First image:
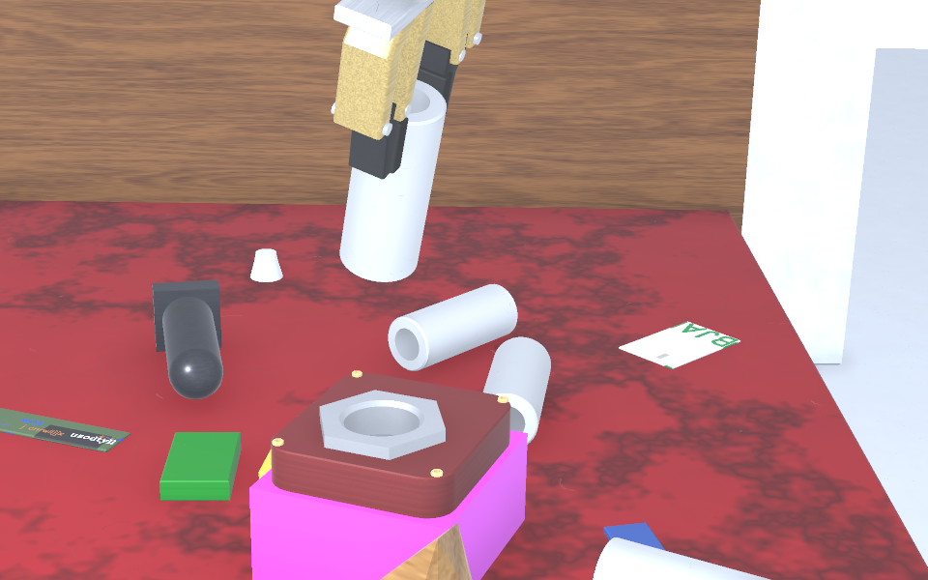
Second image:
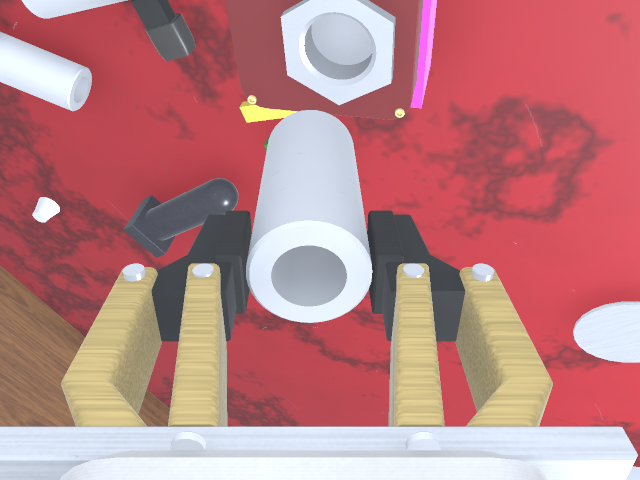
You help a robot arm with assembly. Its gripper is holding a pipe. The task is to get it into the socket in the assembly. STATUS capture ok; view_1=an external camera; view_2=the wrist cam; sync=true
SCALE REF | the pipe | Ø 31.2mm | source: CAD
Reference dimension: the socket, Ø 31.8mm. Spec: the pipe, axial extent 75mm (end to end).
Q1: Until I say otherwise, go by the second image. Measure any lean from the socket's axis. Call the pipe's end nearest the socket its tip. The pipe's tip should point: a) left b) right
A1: b
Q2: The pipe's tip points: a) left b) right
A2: a
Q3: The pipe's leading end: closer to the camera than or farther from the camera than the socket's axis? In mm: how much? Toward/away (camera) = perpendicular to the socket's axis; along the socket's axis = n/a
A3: closer, 4.3 mm
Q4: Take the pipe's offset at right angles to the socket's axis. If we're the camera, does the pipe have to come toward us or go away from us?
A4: away from us
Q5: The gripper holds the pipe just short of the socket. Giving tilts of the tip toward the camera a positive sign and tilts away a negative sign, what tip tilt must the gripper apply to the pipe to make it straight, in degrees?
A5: +20°
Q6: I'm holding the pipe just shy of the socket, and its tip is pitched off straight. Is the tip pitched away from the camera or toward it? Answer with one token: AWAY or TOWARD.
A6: AWAY
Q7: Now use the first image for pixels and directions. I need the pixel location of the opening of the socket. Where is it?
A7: x=381, y=417
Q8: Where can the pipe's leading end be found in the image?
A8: x=378, y=256
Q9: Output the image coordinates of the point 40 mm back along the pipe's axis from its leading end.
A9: x=392, y=175
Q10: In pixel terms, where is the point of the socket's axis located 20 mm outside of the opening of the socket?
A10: x=381, y=373
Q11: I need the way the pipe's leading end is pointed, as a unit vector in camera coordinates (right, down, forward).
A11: [-0.17, 0.76, 0.63]
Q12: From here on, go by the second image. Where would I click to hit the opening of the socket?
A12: x=337, y=50
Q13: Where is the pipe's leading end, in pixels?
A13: x=310, y=151
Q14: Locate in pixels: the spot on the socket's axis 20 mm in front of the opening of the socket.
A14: x=326, y=74
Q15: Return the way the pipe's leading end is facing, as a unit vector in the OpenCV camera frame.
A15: [0.00, -0.54, 0.84]
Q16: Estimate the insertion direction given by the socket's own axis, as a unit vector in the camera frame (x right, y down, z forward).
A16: [0.25, -0.73, 0.64]
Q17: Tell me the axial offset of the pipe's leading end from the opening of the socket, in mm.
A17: 73.8 mm
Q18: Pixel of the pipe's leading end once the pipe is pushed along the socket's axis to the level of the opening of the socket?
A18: x=352, y=48
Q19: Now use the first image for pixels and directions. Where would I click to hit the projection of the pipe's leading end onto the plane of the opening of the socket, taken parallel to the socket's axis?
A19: x=378, y=425
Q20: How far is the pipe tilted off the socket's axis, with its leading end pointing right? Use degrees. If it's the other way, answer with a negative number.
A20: -7
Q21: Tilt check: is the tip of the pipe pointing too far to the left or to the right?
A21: left
